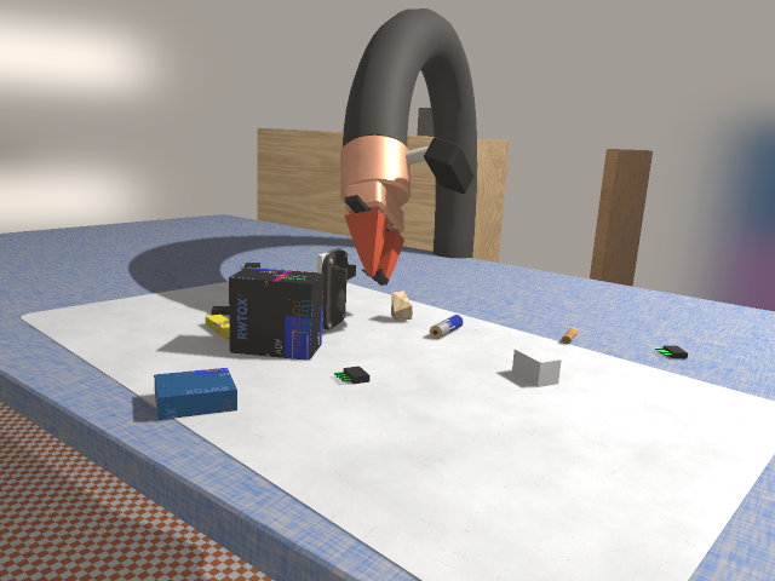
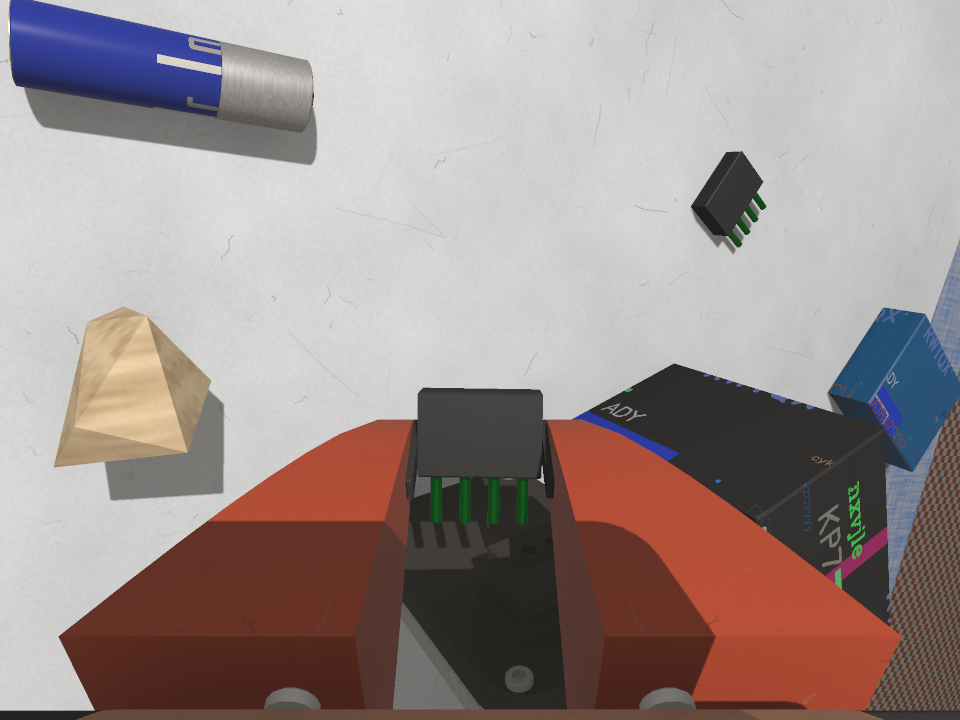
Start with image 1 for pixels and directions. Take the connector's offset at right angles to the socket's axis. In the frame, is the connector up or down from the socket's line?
It's up from the line in the frame.
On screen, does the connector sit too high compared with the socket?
Yes
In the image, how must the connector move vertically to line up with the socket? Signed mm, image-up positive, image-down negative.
-2.5 mm
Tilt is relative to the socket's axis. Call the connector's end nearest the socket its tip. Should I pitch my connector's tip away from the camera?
No.
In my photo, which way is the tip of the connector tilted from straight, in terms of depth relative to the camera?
Away from the camera
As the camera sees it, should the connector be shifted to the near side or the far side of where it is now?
the near side
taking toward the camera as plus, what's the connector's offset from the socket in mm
-16.5 mm
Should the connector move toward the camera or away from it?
toward
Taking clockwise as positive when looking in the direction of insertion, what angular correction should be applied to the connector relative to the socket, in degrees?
-30°
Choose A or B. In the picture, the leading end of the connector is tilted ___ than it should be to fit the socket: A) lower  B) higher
B
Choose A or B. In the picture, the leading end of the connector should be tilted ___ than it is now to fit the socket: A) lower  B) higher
A
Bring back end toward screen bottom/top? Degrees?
Toward screen top, 11°
